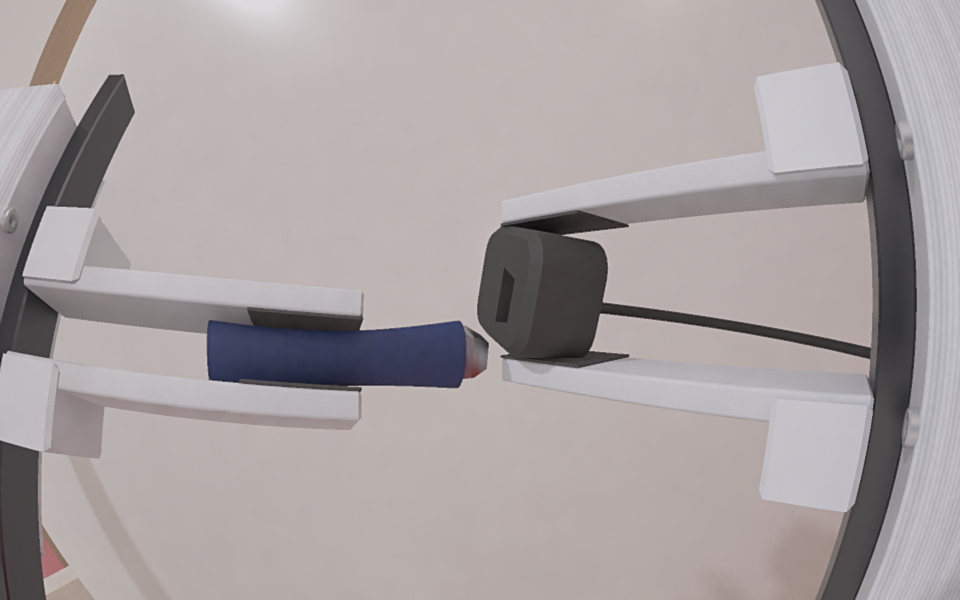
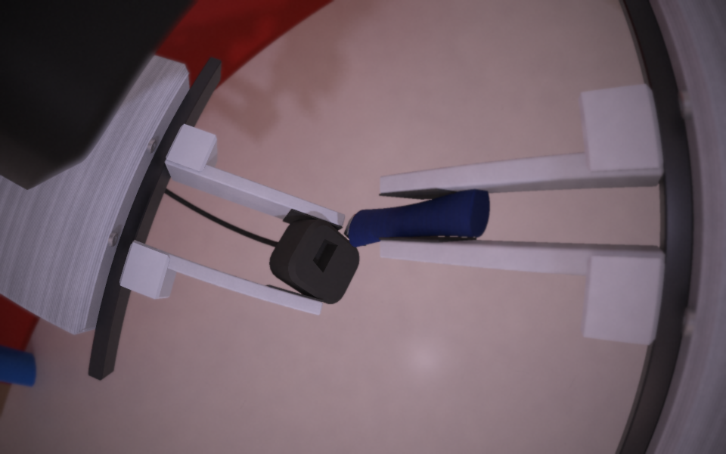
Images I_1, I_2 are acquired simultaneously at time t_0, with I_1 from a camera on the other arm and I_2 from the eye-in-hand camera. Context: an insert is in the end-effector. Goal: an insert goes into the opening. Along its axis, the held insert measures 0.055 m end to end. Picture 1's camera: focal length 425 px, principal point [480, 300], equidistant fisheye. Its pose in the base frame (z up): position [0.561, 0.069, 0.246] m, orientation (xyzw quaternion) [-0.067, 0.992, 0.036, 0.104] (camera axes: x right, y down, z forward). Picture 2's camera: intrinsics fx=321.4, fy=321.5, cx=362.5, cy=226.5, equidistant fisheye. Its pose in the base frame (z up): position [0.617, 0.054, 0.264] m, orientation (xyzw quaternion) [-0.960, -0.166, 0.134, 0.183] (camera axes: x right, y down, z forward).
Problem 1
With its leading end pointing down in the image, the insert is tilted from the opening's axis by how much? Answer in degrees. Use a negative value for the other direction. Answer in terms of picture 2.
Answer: 6.2
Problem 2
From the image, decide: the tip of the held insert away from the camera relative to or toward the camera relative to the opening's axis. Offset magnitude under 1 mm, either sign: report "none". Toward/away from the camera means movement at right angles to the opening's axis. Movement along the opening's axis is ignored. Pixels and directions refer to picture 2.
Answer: away
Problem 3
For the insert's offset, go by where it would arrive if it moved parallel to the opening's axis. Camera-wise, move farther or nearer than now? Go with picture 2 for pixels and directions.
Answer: Nearer
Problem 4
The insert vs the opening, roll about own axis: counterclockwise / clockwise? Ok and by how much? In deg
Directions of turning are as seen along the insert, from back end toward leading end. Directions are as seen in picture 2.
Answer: 4.6° counterclockwise
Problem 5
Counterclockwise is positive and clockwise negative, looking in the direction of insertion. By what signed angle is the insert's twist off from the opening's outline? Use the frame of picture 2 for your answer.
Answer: +4.6°
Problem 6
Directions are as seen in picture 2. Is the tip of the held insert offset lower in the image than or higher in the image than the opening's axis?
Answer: higher
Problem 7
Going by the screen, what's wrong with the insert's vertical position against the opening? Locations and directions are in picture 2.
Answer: It's high
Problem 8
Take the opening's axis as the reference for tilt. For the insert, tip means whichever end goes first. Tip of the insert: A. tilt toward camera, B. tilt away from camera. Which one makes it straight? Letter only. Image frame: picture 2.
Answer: A
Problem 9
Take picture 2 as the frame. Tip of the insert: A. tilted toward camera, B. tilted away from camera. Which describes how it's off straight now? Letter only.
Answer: B
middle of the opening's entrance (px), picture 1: [505, 298]
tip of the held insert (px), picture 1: [483, 353]
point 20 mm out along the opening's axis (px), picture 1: [404, 288]
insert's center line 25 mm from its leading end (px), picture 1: [366, 358]
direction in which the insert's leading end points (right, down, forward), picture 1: [0.89, 0.01, 0.45]
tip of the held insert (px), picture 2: [350, 229]
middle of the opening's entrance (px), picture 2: [324, 254]
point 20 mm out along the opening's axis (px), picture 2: [363, 260]
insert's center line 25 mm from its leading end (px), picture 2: [397, 222]
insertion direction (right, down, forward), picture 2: [-0.68, -0.03, 0.74]
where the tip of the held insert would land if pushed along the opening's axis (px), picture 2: [348, 229]
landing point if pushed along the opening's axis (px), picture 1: [487, 353]
